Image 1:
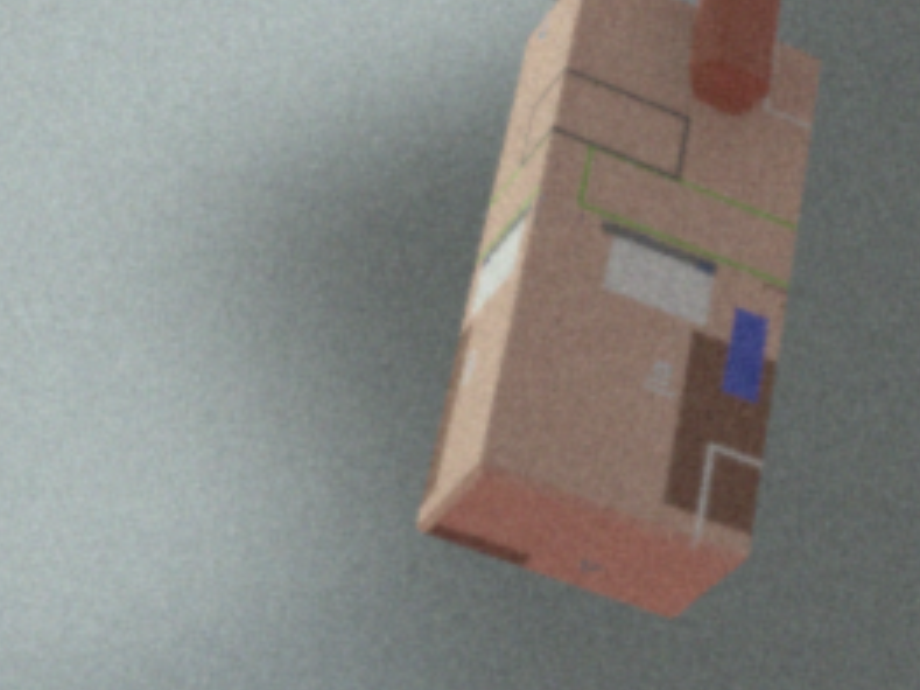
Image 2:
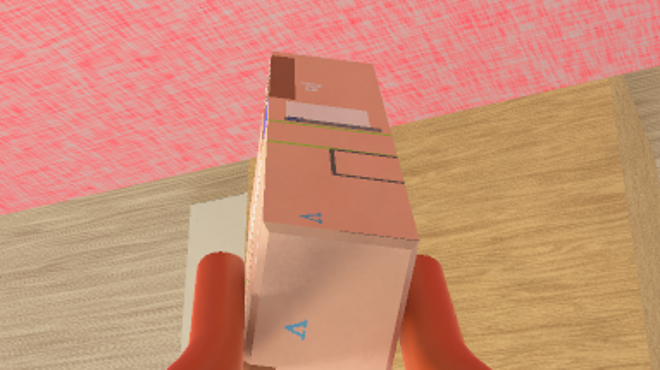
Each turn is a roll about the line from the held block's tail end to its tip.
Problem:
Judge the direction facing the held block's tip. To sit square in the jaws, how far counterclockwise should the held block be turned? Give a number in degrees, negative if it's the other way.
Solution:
-6
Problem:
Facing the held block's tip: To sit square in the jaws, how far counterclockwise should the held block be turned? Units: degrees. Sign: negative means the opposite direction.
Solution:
-6
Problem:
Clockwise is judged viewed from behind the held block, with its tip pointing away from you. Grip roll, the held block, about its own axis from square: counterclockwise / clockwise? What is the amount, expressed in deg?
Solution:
6° clockwise
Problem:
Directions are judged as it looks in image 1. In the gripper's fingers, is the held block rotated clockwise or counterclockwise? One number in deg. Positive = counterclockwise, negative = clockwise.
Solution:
6
